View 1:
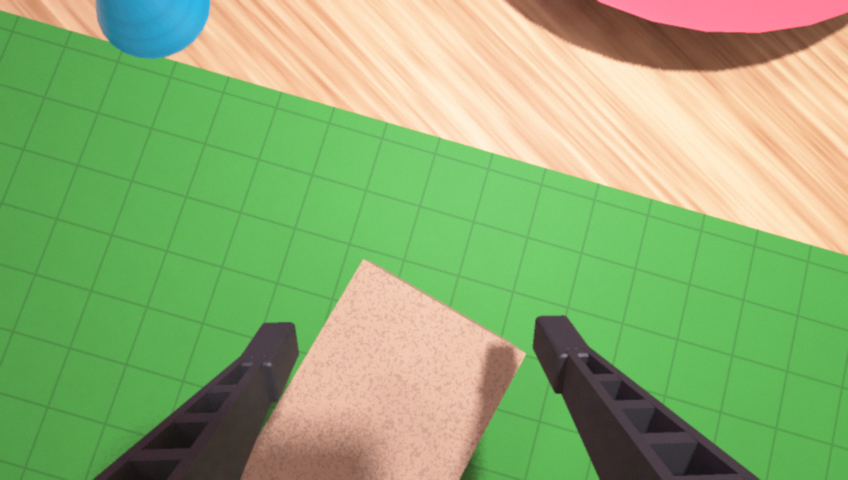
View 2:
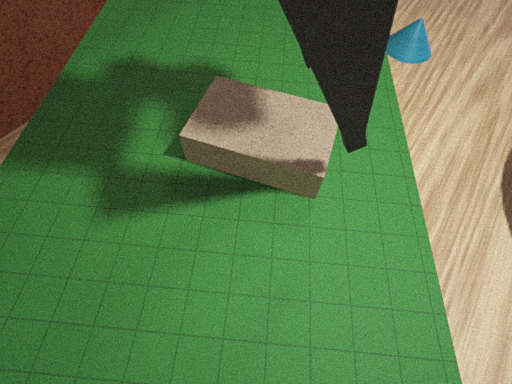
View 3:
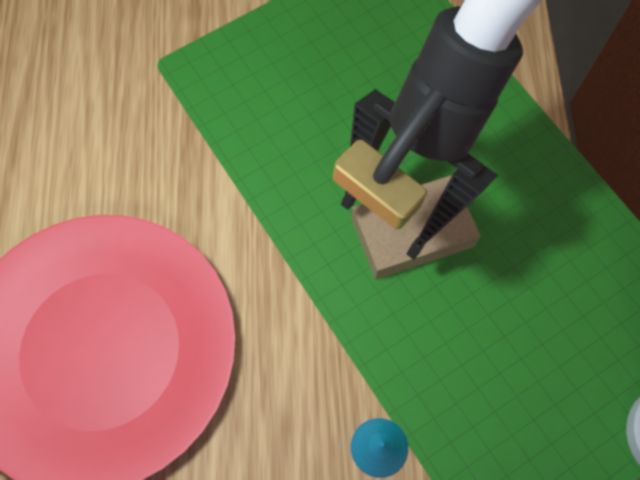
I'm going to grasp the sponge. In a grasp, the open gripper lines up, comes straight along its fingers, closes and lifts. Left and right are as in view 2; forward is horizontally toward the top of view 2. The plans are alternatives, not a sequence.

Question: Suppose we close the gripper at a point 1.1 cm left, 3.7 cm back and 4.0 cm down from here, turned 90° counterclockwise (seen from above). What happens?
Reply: It slips out as the fingers close.

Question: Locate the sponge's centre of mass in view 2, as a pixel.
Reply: (263, 134)

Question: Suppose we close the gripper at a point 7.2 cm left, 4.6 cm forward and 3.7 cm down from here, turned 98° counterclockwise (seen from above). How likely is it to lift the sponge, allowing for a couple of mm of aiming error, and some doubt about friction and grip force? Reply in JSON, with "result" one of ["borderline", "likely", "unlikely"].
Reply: {"result": "unlikely"}
